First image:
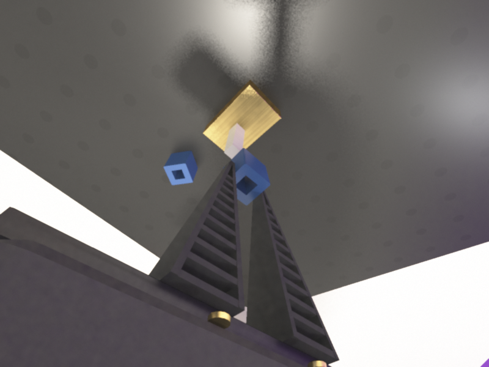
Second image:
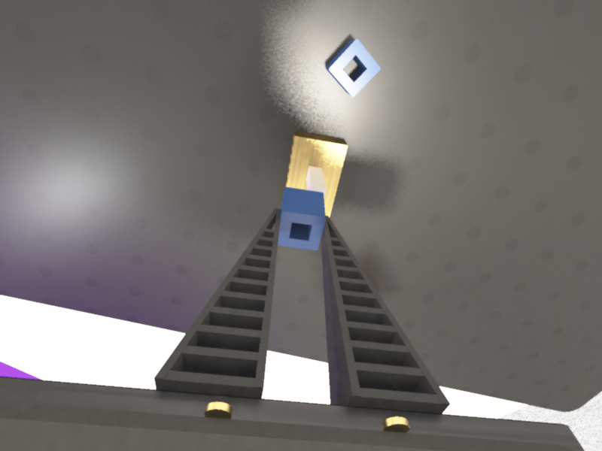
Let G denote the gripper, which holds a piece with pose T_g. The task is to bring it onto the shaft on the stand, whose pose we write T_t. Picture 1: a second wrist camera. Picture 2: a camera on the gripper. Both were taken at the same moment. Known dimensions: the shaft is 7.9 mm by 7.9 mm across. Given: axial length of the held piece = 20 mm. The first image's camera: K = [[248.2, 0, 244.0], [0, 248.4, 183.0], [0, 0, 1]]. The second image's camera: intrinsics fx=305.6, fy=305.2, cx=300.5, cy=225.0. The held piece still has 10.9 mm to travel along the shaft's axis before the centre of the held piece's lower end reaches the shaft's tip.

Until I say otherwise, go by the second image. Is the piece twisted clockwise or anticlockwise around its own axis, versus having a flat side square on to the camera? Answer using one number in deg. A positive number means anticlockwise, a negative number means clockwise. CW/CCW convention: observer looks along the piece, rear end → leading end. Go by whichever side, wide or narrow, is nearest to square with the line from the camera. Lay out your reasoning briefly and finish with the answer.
Across its leading end, its midline runs from (282, 202) to (320, 208)
Square to the camera, that would run from (281, 205) to (320, 206)
So it's rolled about 8° clockwise
Final answer: -8
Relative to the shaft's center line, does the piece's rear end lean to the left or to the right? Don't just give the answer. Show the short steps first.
Leading end at (301, 205)
20 mm back along its center line: (300, 231)
If it were straight, that would be at (301, 226)
The difference has a component of 2.0 px to the left
At about 2.37 px/mm, that's 2.0 / 2.37 = 0.8 mm
Its rear end leans asin(0.8 / 20) = 2° that way, so its leading end points to the right
Final answer: Left
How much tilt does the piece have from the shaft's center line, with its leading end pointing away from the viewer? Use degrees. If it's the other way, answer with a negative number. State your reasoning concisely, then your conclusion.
Leading end at (301, 205)
20 mm back along its center line: (300, 231)
If it were straight, that would be at (301, 226)
The difference has a component of 5.7 px away from the viewer
At about 2.07 px/mm, that's 5.7 / 2.07 = 2.8 mm
Its rear end leans asin(2.8 / 20) = 8° that way, so its leading end points toward the viewer
Final answer: -8
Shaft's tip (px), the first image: (233, 152)
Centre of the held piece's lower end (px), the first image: (244, 167)
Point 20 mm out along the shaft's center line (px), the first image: (229, 170)
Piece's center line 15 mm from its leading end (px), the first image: (245, 180)
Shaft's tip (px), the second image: (317, 194)
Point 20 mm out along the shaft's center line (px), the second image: (319, 211)
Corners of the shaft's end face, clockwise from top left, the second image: (311, 185), (326, 188), (323, 202), (308, 200)
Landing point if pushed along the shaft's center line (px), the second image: (300, 196)
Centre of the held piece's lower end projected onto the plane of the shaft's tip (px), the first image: (245, 158)
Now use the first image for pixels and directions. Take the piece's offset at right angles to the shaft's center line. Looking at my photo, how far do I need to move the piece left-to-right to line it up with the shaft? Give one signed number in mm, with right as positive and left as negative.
-8.0 mm
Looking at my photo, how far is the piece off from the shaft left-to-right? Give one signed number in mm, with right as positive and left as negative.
+8.0 mm
